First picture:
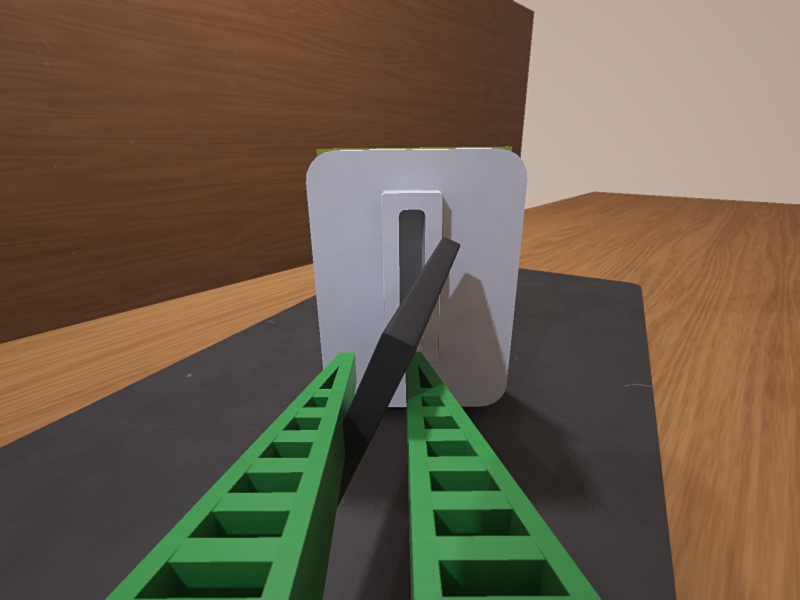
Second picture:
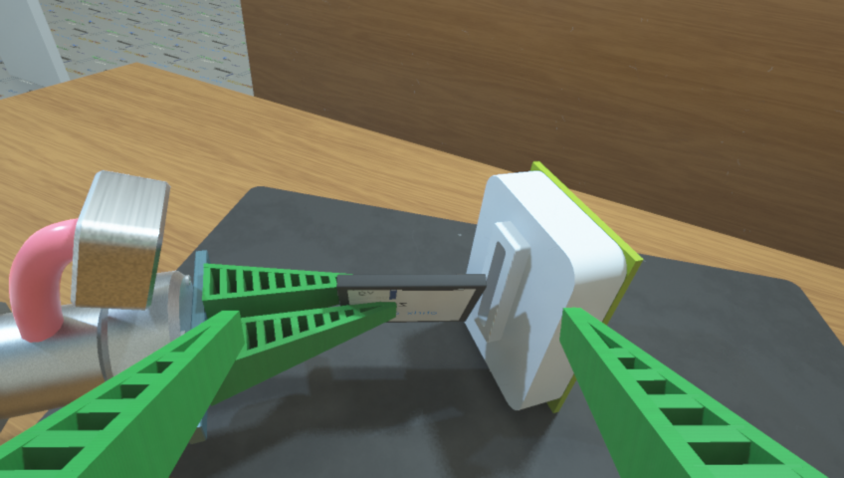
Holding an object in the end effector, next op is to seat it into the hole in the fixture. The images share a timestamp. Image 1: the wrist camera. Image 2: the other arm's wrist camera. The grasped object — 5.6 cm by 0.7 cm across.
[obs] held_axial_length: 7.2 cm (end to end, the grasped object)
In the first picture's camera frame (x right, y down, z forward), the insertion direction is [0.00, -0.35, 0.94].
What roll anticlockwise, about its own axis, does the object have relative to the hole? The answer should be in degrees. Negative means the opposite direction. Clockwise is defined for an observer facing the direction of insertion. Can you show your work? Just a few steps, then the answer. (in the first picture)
Across its leading end, its midline runs from (412, 301) to (429, 309)
Matched to the hole, that would run from (412, 304) to (430, 306)
So it's rolled about 23° clockwise
Final answer: -23
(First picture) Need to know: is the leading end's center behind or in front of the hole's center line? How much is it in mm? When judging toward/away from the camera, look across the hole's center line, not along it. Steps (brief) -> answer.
The first picture: leading end at (421, 305), hole at (412, 284)
The second picture: leading end at (474, 299), hole at (490, 286)
Let g be the gap along the axis, d the offset away from the first picture's camera, and s the offset to the right in the first picture
s ≈ 2.6 mm
In the first picture it looks 8.1 mm out along the axis: 0.34 g + 0.94 d - 0.02 s = 8.1
In the second picture it looks 9.7 mm out along the axis: 0.9 g + 0.3 d - 0.32 s = 9.7
Solving: g = 10.0 mm, d = 5.0 mm
Final answer: 5.0 mm behind
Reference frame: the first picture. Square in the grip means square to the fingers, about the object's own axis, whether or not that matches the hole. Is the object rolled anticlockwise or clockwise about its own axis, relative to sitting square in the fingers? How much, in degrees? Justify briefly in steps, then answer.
Across its leading end, its midline runs from (412, 301) to (429, 309)
Square in the fingers, that would run from (412, 304) to (430, 306)
So it's rolled about 22° clockwise
Final answer: 22 degrees clockwise
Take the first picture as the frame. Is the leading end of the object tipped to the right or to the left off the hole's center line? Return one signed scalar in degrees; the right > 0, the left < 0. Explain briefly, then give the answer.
Leading end at (421, 305)
50 mm back along its center line: (382, 381)
If it were straight, that would be at (431, 379)
The difference has a component of 49.1 px to the left
At about 3.85 px/mm, that's 49.1 / 3.85 = 12.8 mm
Its back end leans asin(12.8 / 50) = 15° that way, so its leading end points to the right
Final answer: 15
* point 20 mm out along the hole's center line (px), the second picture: (457, 292)
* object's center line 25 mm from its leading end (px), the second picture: (428, 300)
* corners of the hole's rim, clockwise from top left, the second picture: (497, 239), (506, 251), (484, 328), (477, 315)
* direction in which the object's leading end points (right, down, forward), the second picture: [0.99, 0.01, 0.11]
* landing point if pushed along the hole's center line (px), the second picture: (491, 296)
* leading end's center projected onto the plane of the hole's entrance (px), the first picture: (419, 295)
